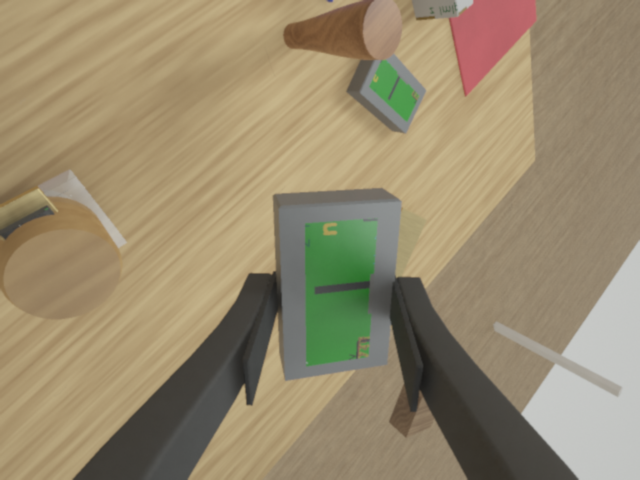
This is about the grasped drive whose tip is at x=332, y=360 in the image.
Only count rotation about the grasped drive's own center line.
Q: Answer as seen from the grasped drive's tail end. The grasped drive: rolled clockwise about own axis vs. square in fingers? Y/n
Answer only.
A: no
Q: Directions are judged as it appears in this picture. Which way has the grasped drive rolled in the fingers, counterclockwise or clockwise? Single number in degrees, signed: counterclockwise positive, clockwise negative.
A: 15.7
